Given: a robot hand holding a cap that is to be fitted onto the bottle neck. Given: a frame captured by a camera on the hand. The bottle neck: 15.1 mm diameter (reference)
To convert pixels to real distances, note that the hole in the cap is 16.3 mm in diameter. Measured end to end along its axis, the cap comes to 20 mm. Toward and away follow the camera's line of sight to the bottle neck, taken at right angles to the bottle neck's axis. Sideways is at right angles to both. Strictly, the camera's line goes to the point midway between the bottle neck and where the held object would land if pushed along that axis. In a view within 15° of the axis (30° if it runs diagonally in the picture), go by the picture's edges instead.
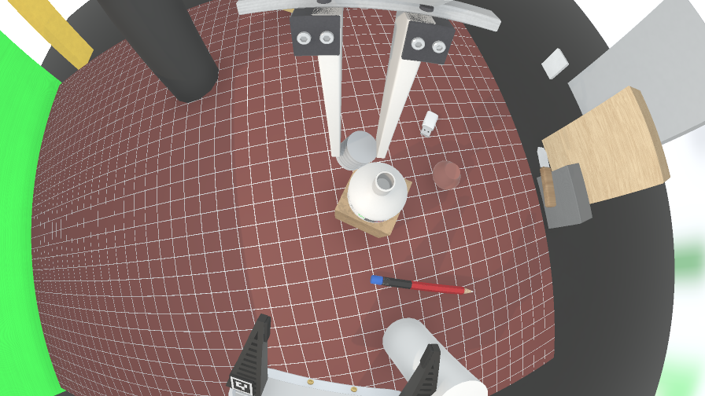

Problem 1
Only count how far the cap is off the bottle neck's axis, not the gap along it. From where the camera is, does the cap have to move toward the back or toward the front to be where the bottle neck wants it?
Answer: front

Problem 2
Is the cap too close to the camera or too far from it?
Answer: Too far

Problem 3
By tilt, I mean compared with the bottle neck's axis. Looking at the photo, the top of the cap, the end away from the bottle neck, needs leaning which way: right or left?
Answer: left

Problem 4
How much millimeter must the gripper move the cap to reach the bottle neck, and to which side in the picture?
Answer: 29.1 mm to the right
